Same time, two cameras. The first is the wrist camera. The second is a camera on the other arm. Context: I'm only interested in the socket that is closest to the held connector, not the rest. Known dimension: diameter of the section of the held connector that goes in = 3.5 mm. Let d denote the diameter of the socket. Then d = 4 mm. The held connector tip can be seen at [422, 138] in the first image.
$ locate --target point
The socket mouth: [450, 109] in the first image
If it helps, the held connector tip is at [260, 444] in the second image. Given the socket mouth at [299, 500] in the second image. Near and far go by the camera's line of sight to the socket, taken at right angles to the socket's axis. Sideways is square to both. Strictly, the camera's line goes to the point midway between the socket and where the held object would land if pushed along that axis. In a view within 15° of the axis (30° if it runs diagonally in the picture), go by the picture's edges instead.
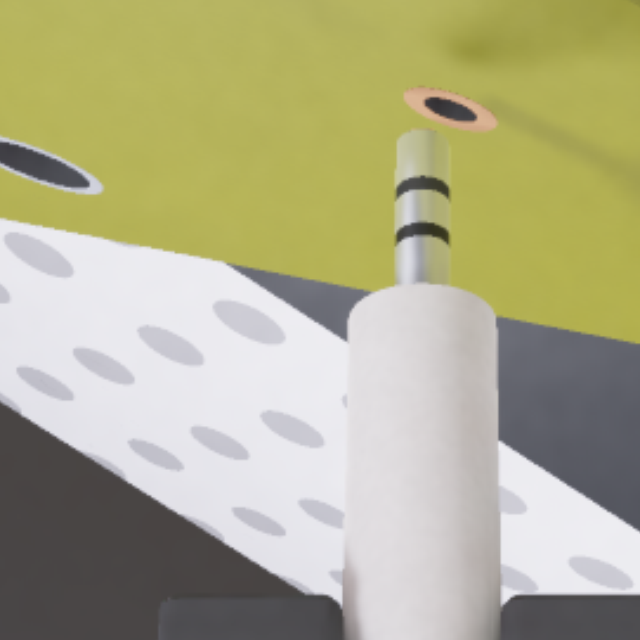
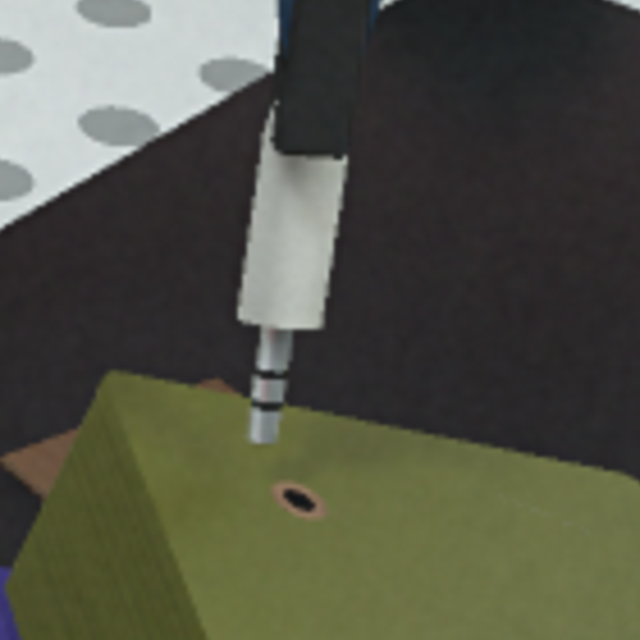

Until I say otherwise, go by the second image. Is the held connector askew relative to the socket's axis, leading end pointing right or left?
Right
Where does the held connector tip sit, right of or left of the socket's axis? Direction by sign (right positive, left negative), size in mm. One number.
-6.9
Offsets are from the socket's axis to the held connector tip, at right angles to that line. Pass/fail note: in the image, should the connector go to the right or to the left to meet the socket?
To the right
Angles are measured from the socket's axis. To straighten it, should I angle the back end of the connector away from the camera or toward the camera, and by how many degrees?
Toward the camera, 15 degrees
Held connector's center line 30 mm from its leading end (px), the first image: [422, 559]
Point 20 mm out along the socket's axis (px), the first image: [365, 375]
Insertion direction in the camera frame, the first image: [0.29, -0.95, 0.13]
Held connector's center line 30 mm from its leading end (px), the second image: [301, 175]
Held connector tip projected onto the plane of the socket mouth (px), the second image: [242, 478]
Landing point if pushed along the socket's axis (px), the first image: [444, 70]
